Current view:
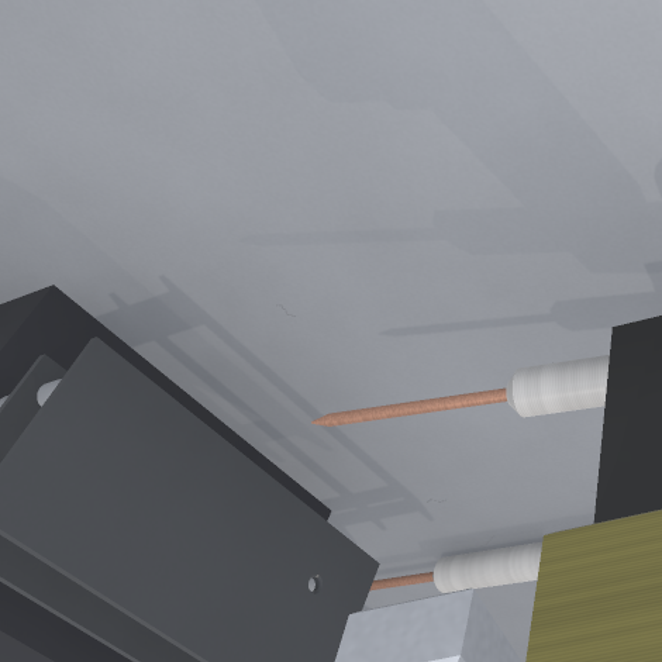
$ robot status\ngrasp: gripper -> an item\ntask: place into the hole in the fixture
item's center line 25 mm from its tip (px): (442, 403)
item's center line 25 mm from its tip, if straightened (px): (421, 394)

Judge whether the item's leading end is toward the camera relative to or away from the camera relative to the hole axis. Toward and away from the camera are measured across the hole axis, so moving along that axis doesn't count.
toward

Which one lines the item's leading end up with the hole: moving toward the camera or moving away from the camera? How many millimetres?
26 mm away
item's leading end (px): (311, 422)

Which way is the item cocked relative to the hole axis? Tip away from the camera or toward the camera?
toward

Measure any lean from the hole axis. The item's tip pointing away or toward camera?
toward

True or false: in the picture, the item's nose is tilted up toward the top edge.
True

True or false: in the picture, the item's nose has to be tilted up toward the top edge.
False
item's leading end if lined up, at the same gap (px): (431, 563)
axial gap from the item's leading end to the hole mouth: 30 mm
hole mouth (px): (315, 584)
